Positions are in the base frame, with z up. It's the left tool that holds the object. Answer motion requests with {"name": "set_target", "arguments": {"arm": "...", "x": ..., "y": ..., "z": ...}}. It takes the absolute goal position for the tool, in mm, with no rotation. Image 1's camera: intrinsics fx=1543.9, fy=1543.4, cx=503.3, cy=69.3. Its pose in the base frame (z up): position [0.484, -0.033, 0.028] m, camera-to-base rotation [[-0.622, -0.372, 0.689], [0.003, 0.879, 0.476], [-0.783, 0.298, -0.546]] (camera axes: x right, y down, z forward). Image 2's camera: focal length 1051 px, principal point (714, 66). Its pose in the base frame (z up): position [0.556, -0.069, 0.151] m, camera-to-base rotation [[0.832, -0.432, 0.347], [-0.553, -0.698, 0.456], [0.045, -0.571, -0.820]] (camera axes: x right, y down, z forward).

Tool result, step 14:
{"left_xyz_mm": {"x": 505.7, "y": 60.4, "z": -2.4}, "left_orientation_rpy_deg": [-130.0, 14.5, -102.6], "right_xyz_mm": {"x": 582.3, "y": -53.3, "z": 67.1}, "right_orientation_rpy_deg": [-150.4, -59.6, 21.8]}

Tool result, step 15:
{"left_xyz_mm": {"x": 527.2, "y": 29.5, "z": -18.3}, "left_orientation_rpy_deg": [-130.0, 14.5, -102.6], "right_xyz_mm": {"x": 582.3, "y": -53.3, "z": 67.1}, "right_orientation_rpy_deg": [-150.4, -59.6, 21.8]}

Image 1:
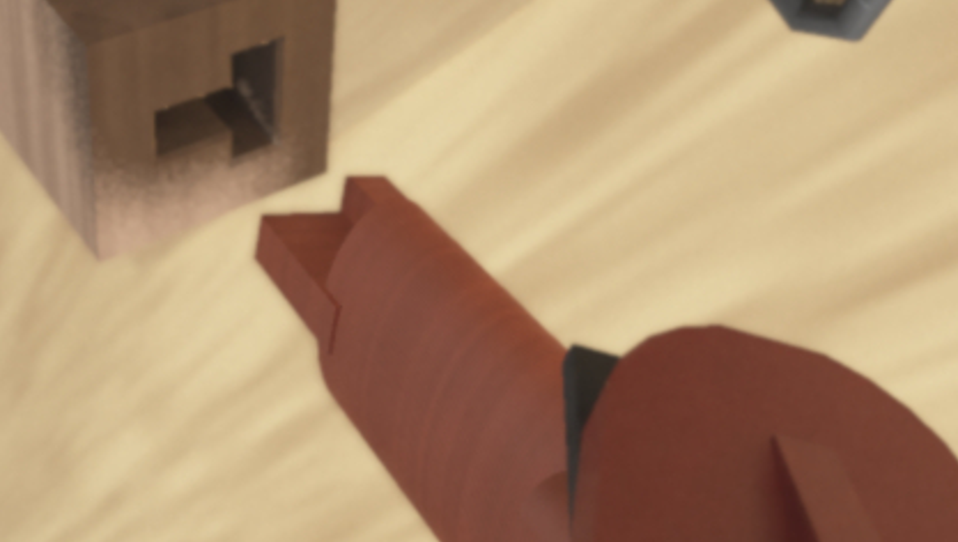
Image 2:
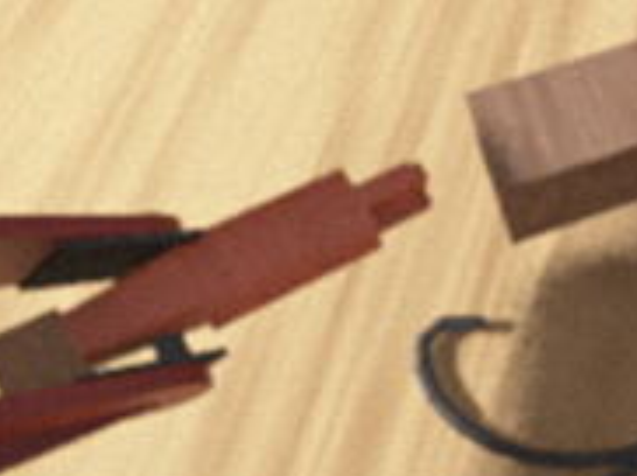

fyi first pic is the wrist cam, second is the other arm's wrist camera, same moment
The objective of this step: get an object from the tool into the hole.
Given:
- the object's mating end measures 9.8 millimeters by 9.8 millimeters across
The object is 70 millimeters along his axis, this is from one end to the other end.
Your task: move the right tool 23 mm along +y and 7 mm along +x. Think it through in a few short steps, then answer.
Now at {"x": 582.3, "y": -53.3, "z": 67.1}
Move by {"x": 7.0, "y": 23.0, "z": 0.0}
x: 582.3 + 7.0 = 589.3
y: -53.3 + 23.0 = -30.3
z: 67.1 + 0.0 = 67.1
Final answer: {"name": "set_target", "arguments": {"arm": "right", "x": 589.3, "y": -30.3, "z": 67.1}}
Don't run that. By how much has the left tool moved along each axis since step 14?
{"x": 21.5, "y": -30.9, "z": -15.9}
